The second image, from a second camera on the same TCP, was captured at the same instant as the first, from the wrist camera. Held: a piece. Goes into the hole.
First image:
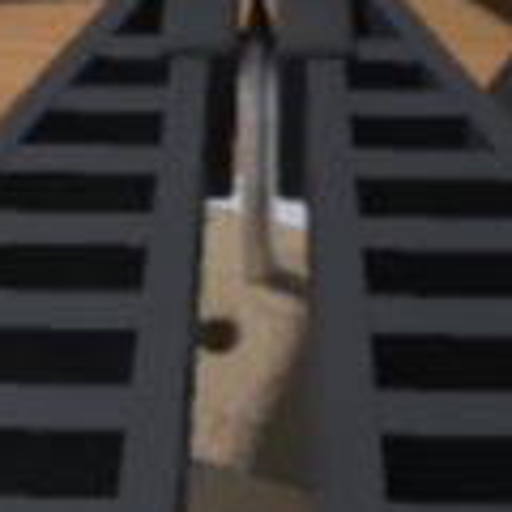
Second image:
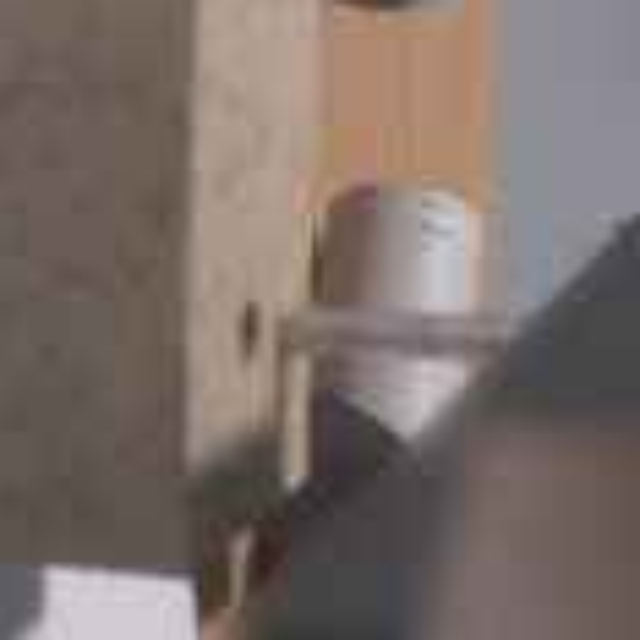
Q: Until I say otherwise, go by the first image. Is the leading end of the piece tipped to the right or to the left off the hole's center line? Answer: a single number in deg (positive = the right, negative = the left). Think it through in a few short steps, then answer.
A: Leading end at [259, 270]
30 mm back along its center line: [257, 11]
If it were straight, that would be at [262, 9]
The difference has a component of 5.4 px to the left
At about 10.47 px/mm, that's 5.4 / 10.47 = 0.5 mm
Its rear end leans asin(0.5 / 30) = 1° that way, so its leading end points to the right
=> 1
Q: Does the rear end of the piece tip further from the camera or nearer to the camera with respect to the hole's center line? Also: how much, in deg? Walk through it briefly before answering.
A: Leading end at [259, 270]
30 mm back along its center line: [257, 11]
If it were straight, that would be at [262, 9]
The difference has a component of 1.7 px nearer to the camera
At about 5.78 px/mm, that's 1.7 / 5.78 = 0.3 mm
Its rear end leans asin(0.3 / 30) = 1° that way, so its leading end points further from the camera
=> 1 degree nearer
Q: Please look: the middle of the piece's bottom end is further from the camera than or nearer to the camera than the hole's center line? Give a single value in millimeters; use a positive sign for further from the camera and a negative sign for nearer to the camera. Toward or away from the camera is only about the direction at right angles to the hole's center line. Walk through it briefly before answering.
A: The first image: leading end at [259, 270], hole at [218, 334]
The second image: leading end at [286, 330], hole at [249, 334]
Let g be the gap along the axis, d the offset away from the first image's camera, and s the offset to the right in the first image
s ≈ 3.9 mm
In the first image it looks 5.7 mm out along the axis: 0.72 g + 0.69 d - 0.01 s = 5.7
In the second image it looks 2.6 mm out along the axis: 0.96 g + 0.24 d + 0.13 s = 2.6
Solving: g = 0.1 mm, d = 8.2 mm
=> 8.2
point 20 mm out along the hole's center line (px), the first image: [219, 156]
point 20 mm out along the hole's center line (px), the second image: [547, 351]
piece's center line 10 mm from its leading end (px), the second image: [421, 336]
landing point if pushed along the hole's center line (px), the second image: [283, 330]
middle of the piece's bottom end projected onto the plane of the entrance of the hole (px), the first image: [259, 271]
